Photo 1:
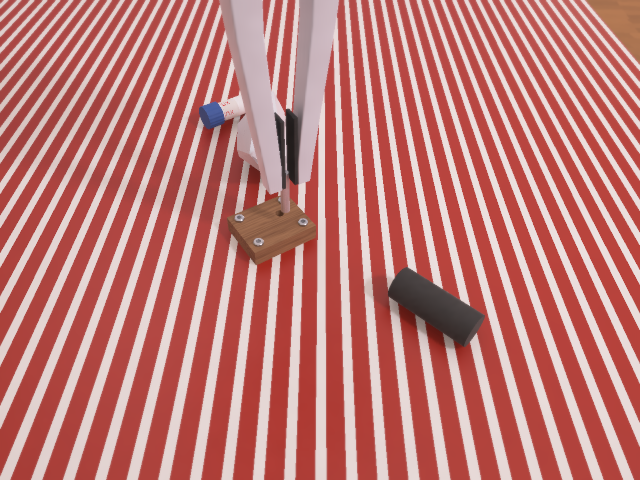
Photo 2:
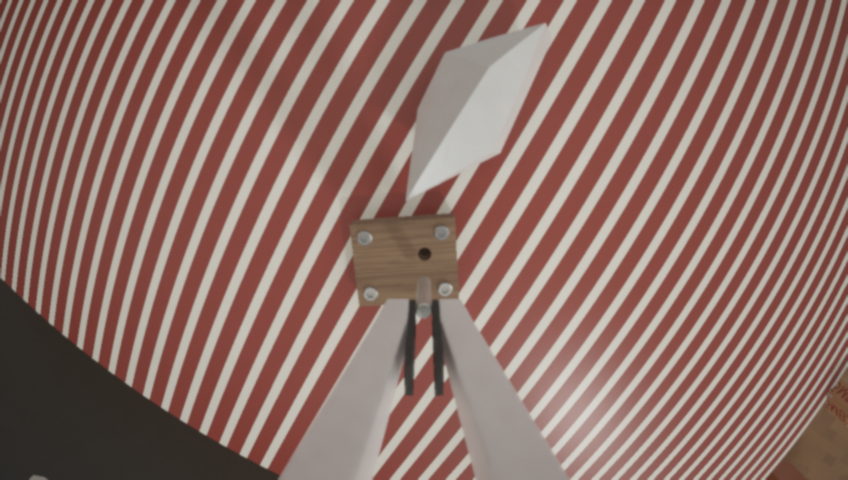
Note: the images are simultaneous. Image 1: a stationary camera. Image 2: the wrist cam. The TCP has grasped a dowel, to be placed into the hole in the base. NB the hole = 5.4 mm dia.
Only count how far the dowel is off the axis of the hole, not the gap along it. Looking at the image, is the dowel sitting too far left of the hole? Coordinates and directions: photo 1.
No

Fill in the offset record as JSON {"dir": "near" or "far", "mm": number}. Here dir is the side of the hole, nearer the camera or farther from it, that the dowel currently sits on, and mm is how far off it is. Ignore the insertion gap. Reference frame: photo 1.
{"dir": "near", "mm": 7.7}
